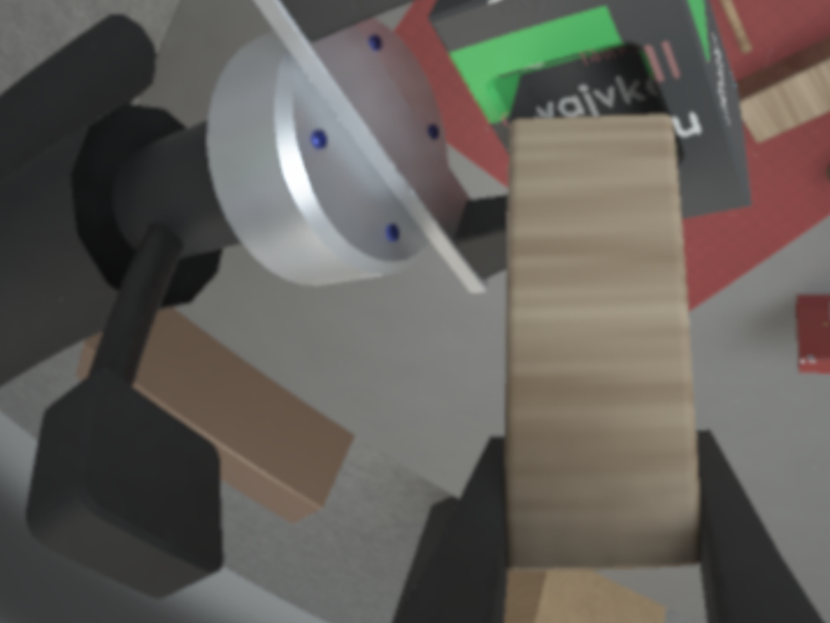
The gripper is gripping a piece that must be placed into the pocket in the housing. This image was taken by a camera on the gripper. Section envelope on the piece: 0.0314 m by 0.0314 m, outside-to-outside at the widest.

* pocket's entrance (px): (588, 123)
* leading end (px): (592, 154)
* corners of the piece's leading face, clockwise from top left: (511, 119), (670, 114), (659, 184), (527, 188)
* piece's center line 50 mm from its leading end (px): (599, 393)
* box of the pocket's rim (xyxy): [488, 44, 681, 189]
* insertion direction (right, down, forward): [0.09, -0.75, 0.66]
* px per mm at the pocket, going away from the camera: 3.6
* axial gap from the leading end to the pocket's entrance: 6.8 mm
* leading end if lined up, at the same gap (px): (585, 143)
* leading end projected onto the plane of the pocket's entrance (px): (594, 133)

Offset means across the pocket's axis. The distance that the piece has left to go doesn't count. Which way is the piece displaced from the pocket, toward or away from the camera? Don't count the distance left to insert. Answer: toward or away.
away

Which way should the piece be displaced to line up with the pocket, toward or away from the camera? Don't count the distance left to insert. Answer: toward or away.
toward

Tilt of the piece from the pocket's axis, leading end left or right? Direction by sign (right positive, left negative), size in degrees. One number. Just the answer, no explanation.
-8

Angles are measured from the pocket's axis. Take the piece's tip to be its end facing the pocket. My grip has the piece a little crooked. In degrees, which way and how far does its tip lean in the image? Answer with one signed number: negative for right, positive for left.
8°

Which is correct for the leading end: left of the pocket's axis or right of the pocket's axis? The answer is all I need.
right

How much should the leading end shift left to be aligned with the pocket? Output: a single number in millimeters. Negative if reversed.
1.7

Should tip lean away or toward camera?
away

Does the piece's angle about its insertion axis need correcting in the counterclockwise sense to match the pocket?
Yes.

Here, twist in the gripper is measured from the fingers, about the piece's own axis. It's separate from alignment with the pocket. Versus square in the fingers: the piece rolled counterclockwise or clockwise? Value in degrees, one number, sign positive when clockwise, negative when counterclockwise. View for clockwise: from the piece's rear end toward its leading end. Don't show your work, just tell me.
0
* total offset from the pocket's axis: 3.1 mm
